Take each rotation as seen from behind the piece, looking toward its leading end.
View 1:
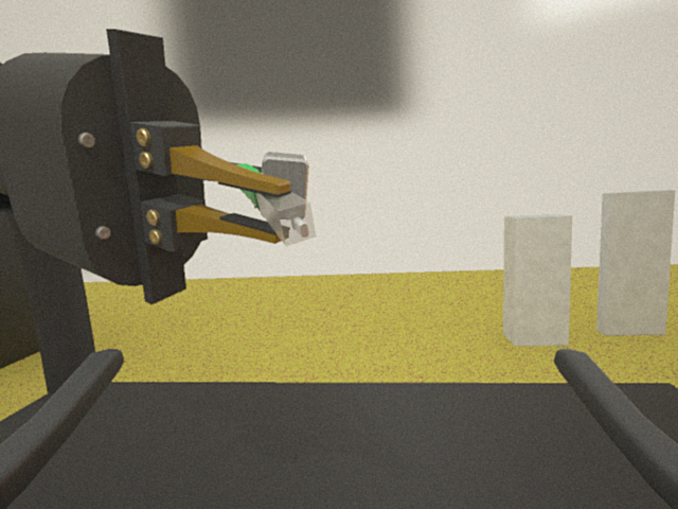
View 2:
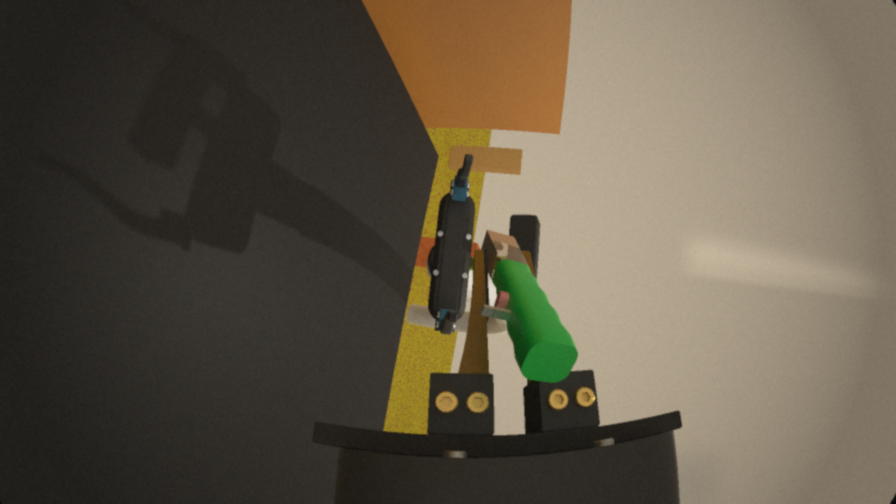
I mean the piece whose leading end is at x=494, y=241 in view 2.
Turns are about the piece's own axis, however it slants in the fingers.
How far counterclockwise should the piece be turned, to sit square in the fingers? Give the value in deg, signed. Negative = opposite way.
13
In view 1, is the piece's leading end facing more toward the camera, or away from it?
toward
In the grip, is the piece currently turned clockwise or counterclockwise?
clockwise
